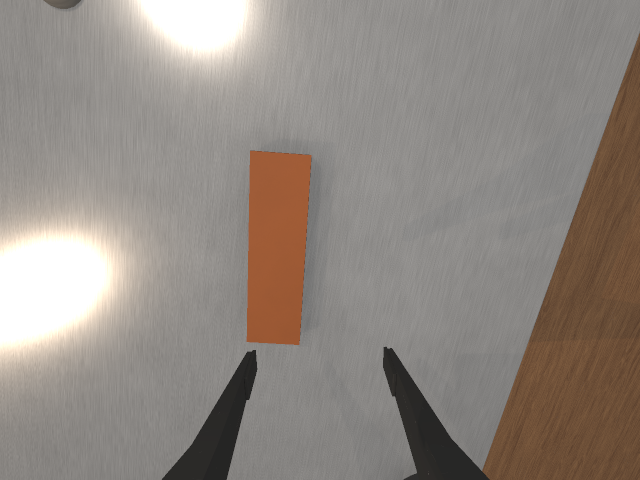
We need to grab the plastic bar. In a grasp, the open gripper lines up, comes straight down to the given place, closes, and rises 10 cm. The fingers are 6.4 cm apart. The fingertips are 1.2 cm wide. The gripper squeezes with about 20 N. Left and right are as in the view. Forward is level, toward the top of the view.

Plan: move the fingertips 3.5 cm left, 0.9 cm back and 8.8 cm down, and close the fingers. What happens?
It's held firmly, and lifts cleanly.

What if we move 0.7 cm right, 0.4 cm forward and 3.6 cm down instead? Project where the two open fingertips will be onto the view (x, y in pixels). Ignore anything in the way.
[277, 318] and [382, 315]

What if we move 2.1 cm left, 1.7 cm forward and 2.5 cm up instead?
[195, 359] and [347, 356]

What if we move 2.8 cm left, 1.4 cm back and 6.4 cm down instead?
[232, 321] and [324, 319]

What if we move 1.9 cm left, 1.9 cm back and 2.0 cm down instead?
[232, 367] and [342, 365]
